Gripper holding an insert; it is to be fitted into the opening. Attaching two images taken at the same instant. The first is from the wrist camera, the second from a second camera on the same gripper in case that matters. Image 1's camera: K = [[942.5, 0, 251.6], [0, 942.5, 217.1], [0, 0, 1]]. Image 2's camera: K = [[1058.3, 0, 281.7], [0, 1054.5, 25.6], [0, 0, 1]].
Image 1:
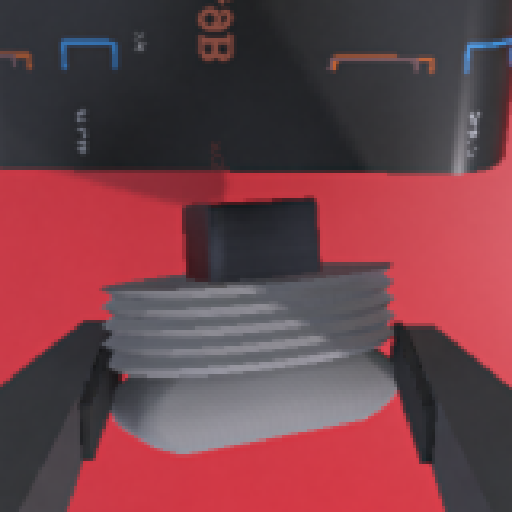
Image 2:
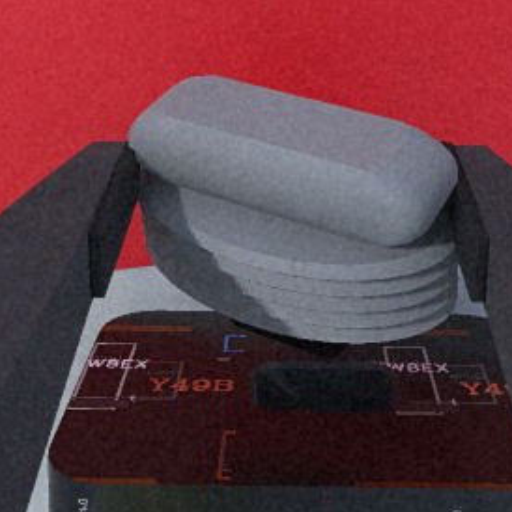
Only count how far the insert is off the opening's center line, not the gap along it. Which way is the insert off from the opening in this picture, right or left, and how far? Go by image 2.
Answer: Left, 4 mm
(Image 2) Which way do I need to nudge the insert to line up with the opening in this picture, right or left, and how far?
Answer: Right, 4 mm
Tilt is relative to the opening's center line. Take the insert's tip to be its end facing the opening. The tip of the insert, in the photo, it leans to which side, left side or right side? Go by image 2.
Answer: right
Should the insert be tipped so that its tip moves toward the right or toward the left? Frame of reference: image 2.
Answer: Its tip should move toward the left.
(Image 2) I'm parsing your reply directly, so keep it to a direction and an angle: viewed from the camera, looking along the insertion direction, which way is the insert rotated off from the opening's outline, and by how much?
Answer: clockwise 29°
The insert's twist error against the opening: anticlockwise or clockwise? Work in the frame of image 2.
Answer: The twist error is clockwise.
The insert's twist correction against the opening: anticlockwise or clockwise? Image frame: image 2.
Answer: The twist correction is anticlockwise.
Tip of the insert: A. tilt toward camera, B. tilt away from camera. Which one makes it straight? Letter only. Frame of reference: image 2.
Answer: A
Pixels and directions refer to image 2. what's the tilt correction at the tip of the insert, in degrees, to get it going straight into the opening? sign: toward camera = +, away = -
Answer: +22°
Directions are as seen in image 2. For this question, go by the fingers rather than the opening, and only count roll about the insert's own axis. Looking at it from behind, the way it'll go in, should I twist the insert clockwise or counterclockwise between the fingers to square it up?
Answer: counterclockwise
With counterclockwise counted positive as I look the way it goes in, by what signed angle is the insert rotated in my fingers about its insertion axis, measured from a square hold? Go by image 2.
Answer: -28°
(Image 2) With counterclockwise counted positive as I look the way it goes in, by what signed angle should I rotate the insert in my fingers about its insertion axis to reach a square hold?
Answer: 28°
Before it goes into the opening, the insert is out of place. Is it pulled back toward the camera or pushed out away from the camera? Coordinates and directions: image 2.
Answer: Pulled back
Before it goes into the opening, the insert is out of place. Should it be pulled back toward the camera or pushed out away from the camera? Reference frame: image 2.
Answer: Pushed out
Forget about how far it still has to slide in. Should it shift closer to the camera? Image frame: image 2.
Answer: No
